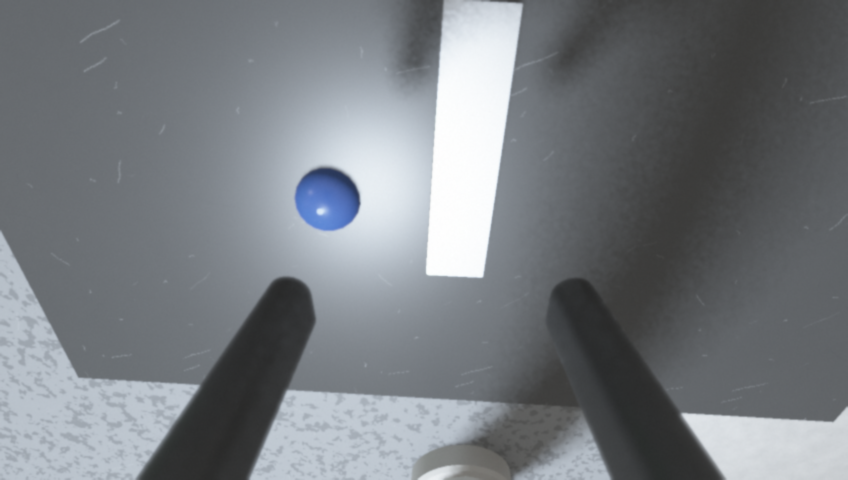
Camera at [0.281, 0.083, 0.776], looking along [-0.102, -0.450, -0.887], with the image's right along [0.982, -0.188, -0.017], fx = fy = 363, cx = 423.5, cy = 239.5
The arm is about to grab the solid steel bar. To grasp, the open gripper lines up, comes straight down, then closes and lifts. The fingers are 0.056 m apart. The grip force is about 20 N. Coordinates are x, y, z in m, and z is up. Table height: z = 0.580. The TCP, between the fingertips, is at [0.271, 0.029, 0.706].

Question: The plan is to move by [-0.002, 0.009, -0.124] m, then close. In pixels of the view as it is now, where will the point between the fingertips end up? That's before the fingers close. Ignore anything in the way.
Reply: [424, 148]

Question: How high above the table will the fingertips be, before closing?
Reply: 0.001 m

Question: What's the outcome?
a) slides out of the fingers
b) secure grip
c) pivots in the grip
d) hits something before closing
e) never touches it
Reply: d

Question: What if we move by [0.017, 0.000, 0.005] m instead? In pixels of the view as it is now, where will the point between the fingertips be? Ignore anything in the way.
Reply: [503, 308]

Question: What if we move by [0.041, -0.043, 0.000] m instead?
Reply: [598, 404]

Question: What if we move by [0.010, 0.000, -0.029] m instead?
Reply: [463, 242]
